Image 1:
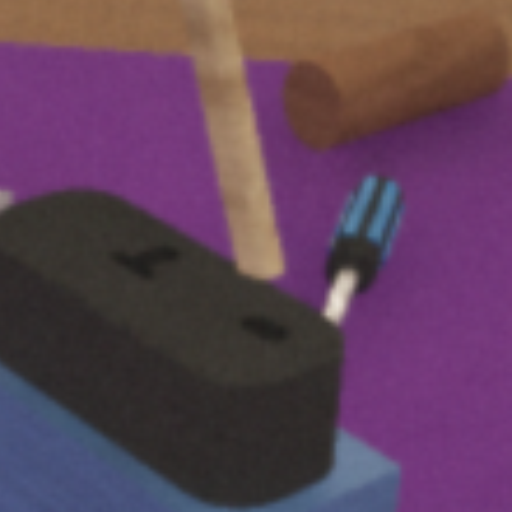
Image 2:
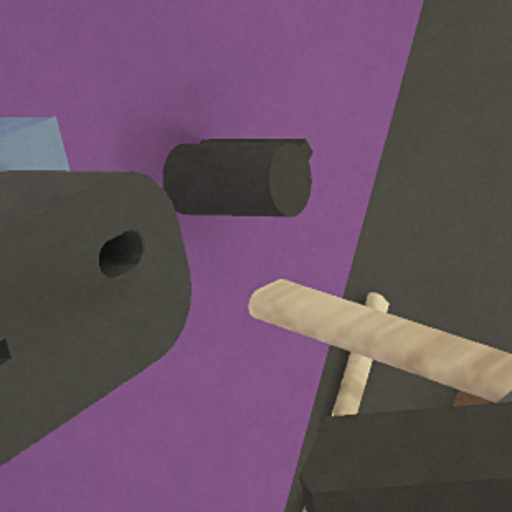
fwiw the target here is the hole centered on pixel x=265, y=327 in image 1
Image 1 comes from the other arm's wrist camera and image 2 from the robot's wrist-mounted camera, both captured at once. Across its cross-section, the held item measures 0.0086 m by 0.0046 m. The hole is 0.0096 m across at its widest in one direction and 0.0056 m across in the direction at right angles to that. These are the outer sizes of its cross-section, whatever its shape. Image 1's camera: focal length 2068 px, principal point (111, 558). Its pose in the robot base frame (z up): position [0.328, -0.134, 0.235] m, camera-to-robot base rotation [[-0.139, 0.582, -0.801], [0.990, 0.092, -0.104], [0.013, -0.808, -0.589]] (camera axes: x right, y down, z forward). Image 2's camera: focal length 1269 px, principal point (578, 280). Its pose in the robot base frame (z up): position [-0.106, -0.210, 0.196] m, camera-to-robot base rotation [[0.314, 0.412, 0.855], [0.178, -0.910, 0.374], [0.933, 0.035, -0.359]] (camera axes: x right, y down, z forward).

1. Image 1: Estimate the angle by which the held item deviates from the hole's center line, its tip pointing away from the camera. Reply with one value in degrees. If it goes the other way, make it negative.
-3
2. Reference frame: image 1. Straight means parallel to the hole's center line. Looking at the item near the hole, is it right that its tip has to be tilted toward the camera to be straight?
No
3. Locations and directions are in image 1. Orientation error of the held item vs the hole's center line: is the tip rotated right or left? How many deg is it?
right, 14°
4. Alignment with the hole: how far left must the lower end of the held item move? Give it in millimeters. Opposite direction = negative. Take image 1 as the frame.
-1
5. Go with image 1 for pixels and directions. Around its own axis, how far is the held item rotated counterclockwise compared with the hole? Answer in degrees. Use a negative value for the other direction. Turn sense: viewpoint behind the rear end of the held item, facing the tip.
-1
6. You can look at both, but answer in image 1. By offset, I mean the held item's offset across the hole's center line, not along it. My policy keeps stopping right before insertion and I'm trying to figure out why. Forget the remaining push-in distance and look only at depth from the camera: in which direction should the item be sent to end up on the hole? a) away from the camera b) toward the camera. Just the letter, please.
a
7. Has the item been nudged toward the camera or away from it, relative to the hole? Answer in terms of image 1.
Toward it
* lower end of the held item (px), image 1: (260, 268)
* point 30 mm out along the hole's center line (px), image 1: (276, 158)
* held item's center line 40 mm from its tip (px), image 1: (208, 19)
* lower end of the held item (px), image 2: (269, 298)
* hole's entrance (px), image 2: (122, 254)
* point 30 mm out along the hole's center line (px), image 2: (296, 260)
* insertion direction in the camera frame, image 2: [-0.93, -0.03, 0.36]
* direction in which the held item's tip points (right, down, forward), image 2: [-0.85, -0.24, 0.47]
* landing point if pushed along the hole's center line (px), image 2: (173, 293)
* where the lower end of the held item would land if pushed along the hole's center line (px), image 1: (254, 367)
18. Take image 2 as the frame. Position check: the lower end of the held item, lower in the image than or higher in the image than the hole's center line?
lower
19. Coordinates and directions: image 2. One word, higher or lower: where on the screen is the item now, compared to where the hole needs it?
lower
